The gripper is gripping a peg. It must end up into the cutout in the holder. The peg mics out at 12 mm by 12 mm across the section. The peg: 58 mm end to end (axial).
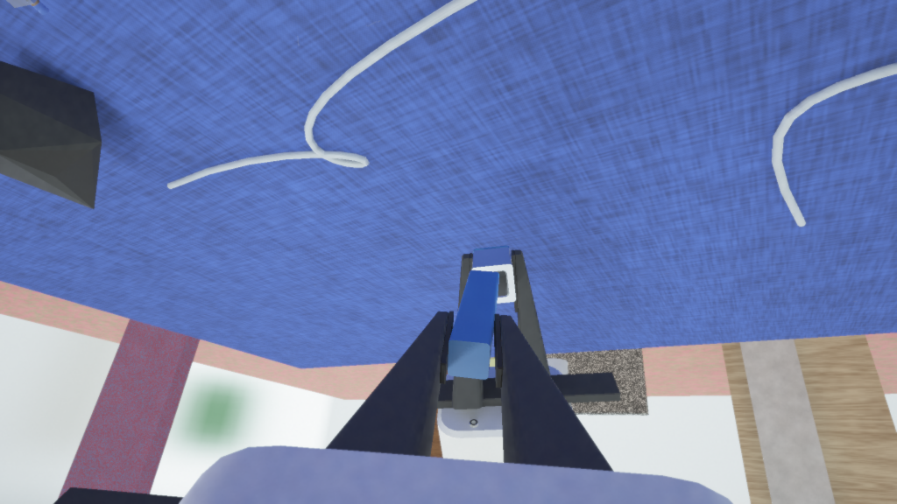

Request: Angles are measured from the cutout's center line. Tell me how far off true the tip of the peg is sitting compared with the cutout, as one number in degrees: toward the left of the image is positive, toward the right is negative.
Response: -4°
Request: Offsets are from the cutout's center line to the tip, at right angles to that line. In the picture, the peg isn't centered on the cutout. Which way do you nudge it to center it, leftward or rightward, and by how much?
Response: Rightward, 4 mm
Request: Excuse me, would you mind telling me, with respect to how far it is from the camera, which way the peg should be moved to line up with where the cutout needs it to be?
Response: Farther from the camera
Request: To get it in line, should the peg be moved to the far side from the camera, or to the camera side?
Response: To the far side from the camera, 10 mm.
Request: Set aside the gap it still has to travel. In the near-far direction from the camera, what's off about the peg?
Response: It's too near the camera.
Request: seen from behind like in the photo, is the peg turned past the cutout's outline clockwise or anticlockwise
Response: clockwise
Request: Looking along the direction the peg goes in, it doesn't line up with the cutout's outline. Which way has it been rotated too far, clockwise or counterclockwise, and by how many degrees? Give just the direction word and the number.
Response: clockwise 9
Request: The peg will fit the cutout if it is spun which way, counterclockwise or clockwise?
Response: counterclockwise
